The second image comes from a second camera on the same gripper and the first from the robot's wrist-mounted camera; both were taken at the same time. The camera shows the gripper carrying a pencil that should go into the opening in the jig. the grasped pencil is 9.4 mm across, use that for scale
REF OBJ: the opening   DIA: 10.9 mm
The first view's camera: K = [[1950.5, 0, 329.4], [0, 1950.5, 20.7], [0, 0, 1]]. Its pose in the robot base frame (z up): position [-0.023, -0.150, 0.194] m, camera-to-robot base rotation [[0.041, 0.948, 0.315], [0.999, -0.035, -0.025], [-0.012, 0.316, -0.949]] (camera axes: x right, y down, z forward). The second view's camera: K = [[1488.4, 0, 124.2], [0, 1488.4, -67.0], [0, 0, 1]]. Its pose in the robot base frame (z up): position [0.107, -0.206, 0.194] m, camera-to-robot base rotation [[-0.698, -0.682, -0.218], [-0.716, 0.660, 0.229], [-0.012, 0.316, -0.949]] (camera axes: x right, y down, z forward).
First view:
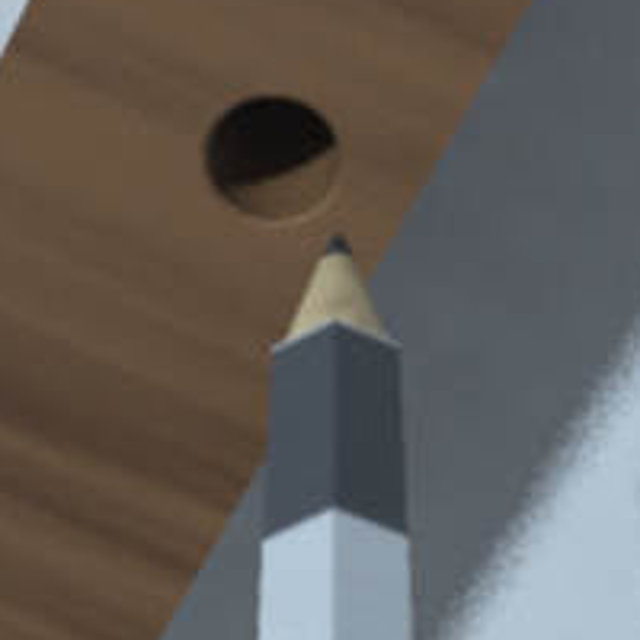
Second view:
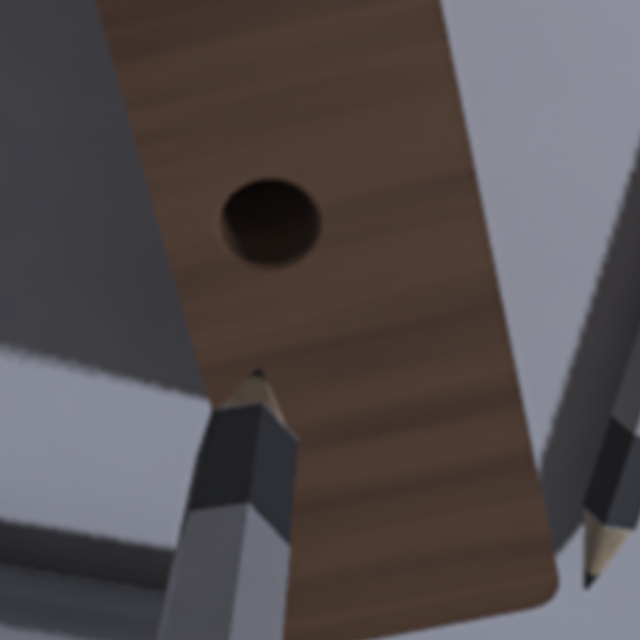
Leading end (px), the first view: (338,238)
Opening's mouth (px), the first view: (273,161)
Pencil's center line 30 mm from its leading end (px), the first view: (337,550)
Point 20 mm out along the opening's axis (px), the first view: (262,269)
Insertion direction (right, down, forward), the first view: [0.01, -0.32, 0.95]
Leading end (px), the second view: (258,373)
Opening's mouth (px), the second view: (268,224)
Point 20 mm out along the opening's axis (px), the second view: (284,326)
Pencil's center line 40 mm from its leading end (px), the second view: (220,621)
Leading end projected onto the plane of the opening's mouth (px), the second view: (245,267)
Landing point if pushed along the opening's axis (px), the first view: (340,134)

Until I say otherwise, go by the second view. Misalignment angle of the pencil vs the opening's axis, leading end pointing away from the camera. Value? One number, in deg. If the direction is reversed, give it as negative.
9.8

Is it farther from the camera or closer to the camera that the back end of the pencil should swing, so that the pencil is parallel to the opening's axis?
Farther

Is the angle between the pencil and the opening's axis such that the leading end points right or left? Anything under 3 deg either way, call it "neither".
Right

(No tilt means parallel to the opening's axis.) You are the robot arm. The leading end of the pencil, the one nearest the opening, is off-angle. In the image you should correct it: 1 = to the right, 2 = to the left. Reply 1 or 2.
2

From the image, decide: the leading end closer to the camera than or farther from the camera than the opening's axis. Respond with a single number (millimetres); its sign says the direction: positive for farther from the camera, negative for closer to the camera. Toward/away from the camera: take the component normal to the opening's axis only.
5.0

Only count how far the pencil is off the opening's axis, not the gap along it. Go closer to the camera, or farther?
Closer.

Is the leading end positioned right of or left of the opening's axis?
Left

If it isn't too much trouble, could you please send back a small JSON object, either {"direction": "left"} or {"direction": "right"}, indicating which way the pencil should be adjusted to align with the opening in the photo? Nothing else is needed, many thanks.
{"direction": "right"}
